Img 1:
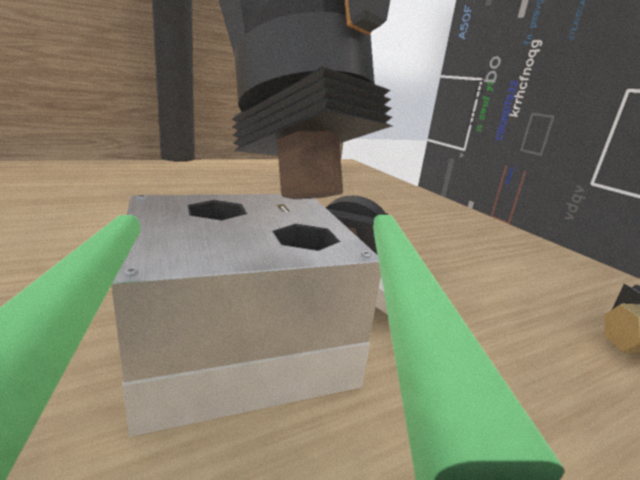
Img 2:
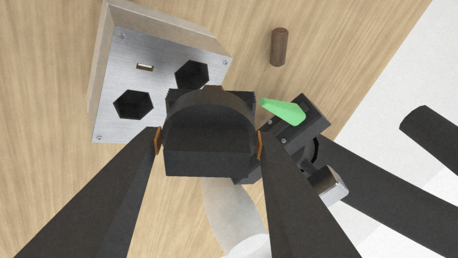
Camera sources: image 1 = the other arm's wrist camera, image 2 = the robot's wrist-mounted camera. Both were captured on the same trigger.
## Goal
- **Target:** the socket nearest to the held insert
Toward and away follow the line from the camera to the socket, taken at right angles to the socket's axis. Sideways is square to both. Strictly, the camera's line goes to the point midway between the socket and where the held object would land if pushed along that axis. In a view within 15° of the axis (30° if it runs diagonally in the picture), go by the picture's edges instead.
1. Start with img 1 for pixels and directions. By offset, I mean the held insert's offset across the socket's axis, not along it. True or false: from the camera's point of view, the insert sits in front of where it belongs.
True
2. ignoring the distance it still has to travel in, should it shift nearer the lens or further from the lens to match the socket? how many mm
further from the lens, 11 mm
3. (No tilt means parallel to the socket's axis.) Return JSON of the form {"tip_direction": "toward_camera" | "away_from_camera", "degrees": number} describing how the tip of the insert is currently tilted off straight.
{"tip_direction": "toward_camera", "degrees": 23}
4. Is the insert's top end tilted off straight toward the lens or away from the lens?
Away from the lens, 23 degrees.
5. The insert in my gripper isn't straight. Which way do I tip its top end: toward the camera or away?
Toward the camera.
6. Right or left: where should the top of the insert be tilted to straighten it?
right
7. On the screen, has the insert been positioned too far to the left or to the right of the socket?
It has been positioned too far to the right.
